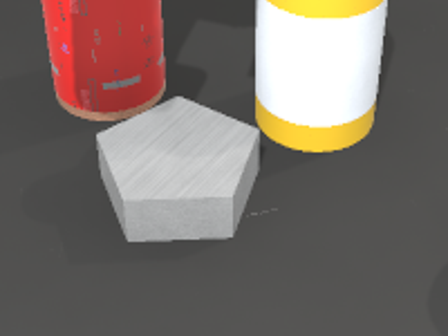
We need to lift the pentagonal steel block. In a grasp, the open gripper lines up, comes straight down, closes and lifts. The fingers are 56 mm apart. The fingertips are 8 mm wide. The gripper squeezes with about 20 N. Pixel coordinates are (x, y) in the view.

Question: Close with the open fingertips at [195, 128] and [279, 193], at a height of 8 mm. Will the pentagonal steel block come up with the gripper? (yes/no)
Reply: no
